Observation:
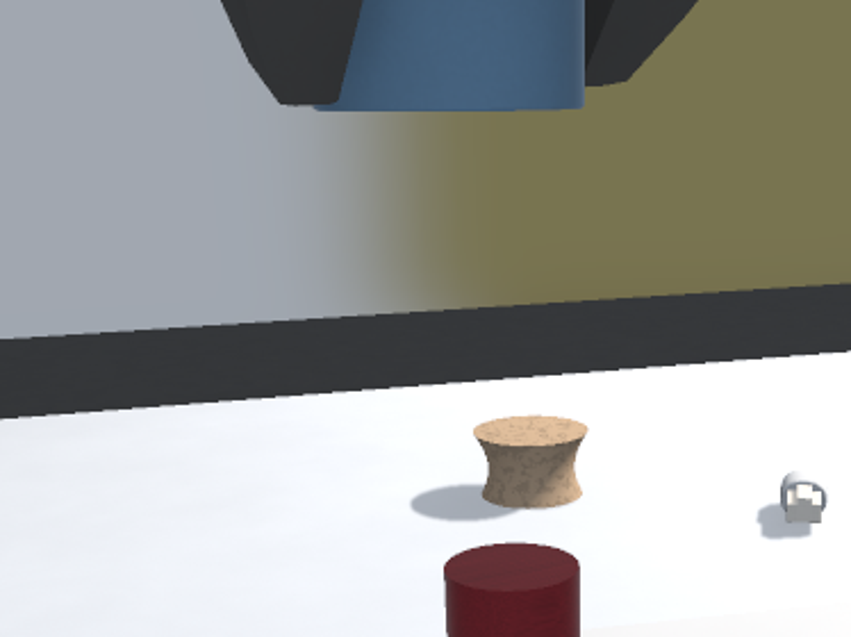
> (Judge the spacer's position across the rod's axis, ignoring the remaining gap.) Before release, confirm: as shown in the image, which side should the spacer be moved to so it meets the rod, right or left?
Right
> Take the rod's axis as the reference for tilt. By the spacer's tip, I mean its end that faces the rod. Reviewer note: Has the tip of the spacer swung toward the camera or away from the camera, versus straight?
The tip has swung 1.8° toward the camera.
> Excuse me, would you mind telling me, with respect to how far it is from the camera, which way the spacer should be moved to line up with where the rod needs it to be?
Farther from the camera
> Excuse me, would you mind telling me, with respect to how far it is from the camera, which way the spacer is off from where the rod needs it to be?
Too near the camera
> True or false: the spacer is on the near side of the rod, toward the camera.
True
